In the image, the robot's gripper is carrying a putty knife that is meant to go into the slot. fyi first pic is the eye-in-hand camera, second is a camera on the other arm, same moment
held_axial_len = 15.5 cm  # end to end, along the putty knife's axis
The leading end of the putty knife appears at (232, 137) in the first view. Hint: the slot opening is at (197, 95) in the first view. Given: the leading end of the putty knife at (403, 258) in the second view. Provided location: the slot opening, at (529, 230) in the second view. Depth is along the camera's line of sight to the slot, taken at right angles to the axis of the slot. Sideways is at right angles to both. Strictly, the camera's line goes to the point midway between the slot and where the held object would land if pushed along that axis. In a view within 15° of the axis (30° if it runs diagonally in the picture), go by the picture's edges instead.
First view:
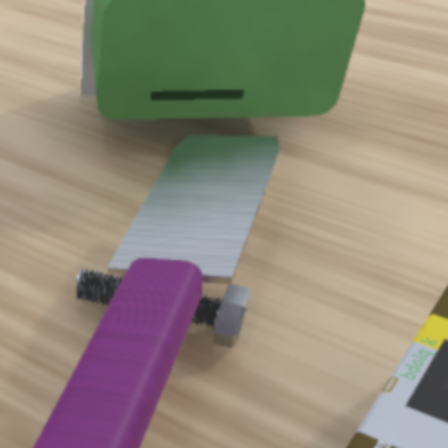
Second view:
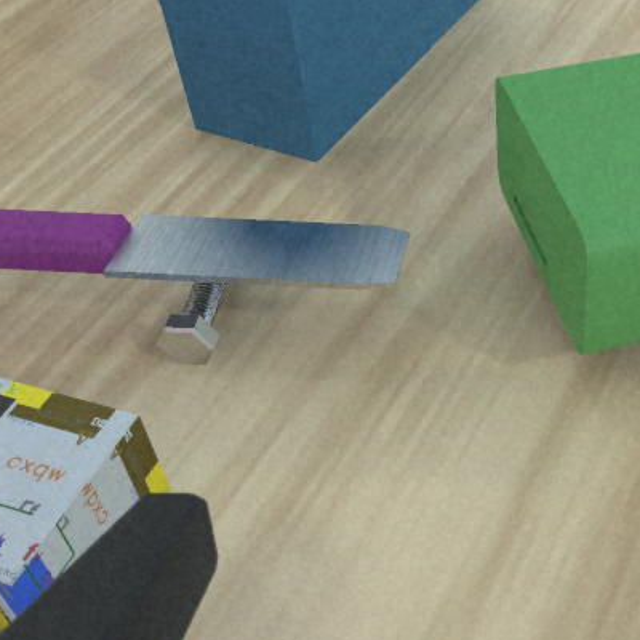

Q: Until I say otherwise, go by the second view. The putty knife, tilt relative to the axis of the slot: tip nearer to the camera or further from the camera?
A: Nearer
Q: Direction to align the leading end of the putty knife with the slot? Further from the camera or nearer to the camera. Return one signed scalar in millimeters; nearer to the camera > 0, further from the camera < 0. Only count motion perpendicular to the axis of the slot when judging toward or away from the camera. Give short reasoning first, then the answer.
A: The second view: tip at (403, 258), slot at (529, 230)
The first view: tip at (232, 137), slot at (197, 95)
Let g be the gap along the axis, d the offset away from the second view's camera, and s the offset downward in the second view
s ≈ 0.6 mm
In the second view it looks 30.7 mm out along the axis: 0.97 g + 0.22 d = 30.7
In the first view it looks 5.2 mm across the axis (right is positive): -0.96 d + 0.27 s = 5.2
Solving: g = 32.8 mm, d = -5.2 mm
Answer: -5.2
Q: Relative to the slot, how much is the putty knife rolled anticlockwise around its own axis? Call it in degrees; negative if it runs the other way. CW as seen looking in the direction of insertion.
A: +8
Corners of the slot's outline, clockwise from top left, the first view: (151, 91), (244, 89), (242, 98), (150, 100)
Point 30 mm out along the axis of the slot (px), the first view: (211, 143)
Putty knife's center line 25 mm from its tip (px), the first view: (211, 181)
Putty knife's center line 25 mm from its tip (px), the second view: (299, 253)
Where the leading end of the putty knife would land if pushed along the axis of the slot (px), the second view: (534, 231)
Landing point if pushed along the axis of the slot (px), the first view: (213, 84)
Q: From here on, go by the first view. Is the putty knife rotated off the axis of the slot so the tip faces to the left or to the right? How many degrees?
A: 18 degrees right
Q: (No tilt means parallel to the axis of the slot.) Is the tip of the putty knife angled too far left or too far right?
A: Too far right
